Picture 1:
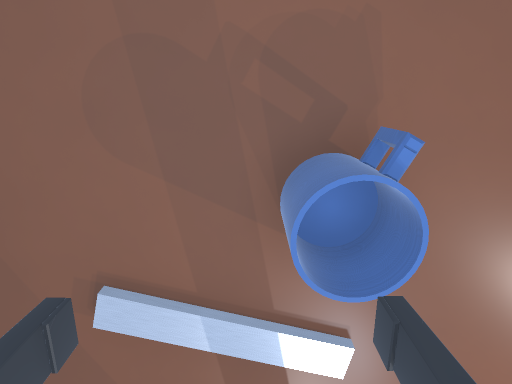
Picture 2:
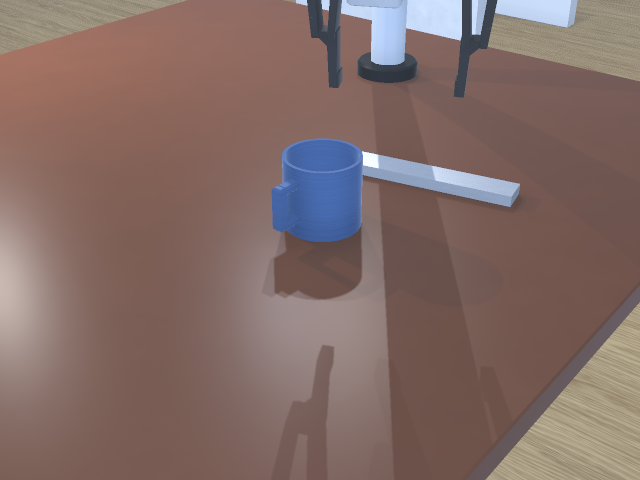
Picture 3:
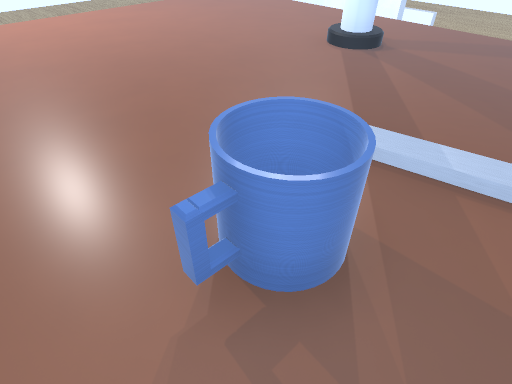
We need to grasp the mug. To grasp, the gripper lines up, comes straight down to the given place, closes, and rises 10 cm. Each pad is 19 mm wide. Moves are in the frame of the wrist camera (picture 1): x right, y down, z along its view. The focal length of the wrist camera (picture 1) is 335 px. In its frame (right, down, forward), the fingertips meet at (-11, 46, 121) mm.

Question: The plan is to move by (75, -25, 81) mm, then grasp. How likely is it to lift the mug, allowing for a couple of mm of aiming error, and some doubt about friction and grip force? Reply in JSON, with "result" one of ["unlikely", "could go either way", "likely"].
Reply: {"result": "likely"}

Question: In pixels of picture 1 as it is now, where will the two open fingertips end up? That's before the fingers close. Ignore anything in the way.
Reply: (271, 227) and (450, 226)
